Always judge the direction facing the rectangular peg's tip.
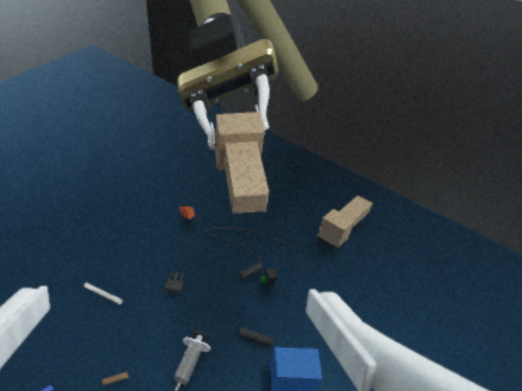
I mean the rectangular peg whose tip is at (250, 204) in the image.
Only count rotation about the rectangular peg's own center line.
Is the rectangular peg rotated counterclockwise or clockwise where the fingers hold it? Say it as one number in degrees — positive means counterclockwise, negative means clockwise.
-19

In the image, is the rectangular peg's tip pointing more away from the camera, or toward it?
toward

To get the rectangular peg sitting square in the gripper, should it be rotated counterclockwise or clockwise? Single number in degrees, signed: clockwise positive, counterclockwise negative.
-19
